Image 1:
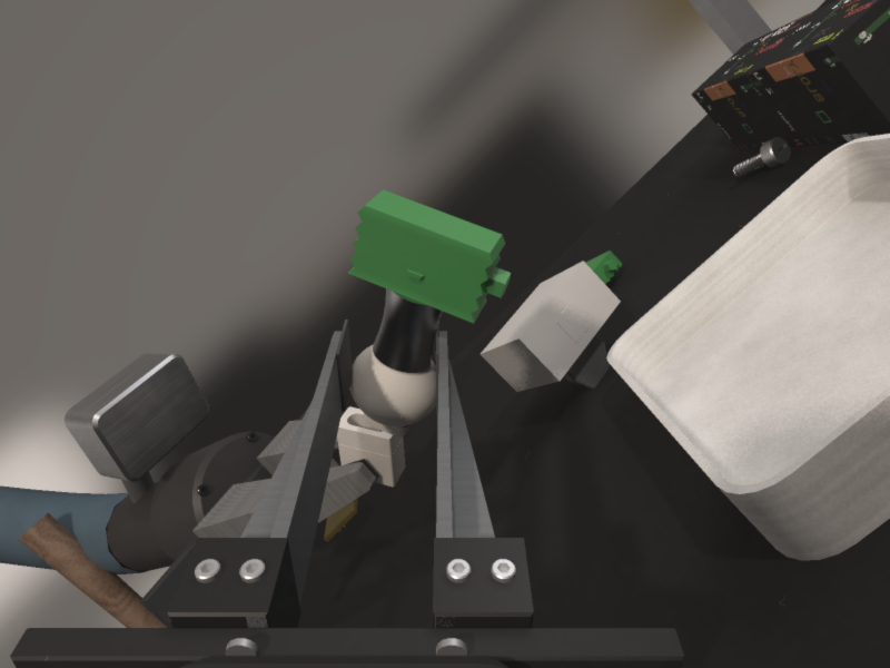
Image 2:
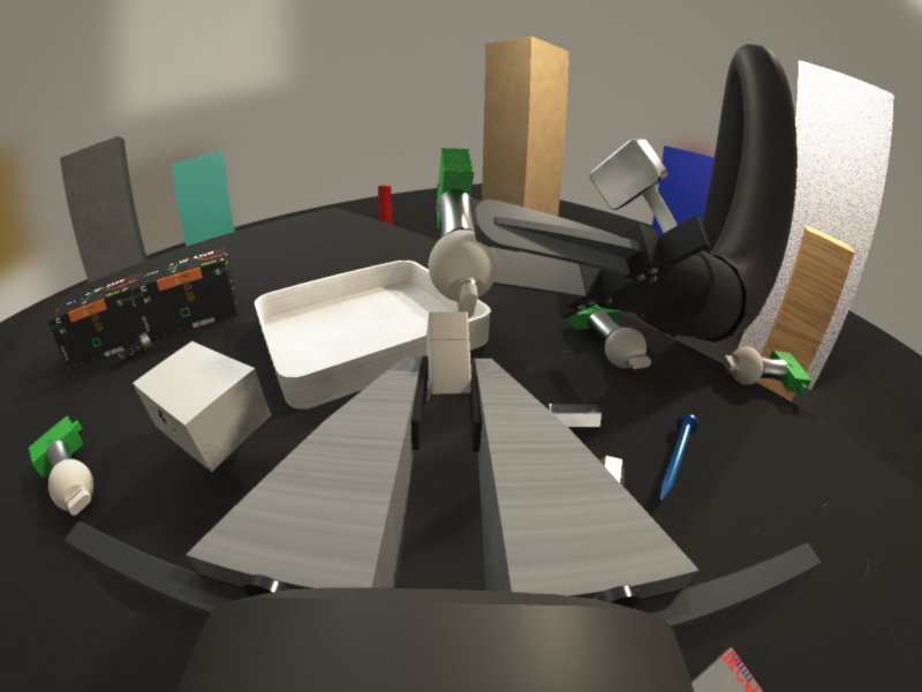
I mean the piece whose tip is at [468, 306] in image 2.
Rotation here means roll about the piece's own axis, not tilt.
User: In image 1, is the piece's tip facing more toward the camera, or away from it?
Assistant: Away

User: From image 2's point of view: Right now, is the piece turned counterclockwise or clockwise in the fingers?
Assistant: Counterclockwise
